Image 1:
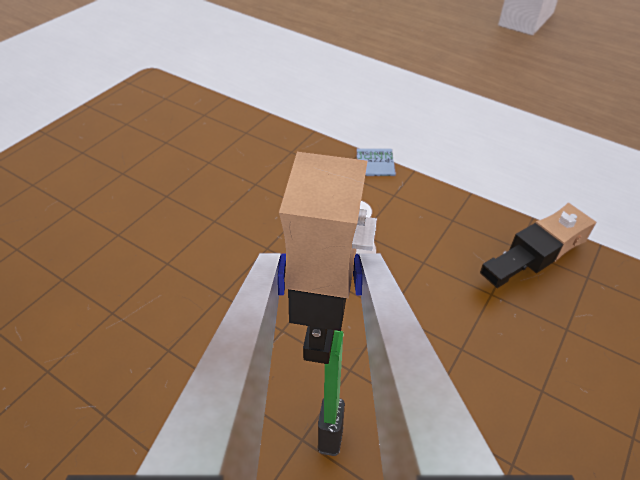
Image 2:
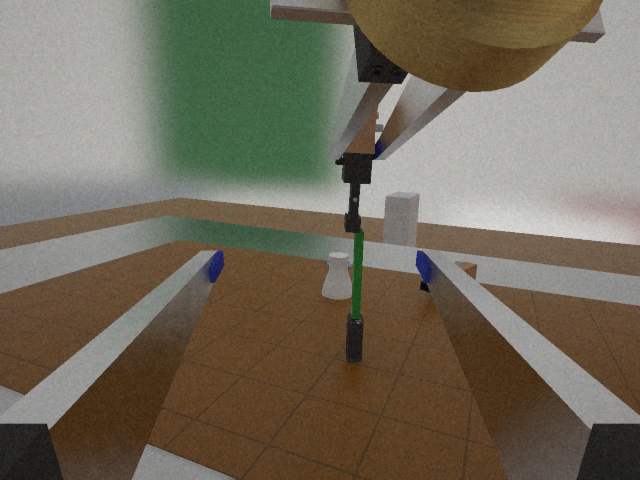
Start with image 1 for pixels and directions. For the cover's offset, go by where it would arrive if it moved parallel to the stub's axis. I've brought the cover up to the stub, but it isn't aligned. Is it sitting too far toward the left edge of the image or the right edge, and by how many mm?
The left edge, 6 mm
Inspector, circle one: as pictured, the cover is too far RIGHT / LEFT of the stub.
Left
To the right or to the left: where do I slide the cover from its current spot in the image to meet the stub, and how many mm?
To the right, 6 mm
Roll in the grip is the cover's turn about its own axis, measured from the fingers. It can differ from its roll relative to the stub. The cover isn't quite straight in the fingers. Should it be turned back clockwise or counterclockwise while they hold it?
It should be turned back counterclockwise, 10 degrees.
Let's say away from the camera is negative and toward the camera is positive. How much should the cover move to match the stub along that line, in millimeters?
-2 mm
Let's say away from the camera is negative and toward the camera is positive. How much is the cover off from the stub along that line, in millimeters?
+2 mm
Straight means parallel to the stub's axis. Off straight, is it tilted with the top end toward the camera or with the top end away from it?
Top toward
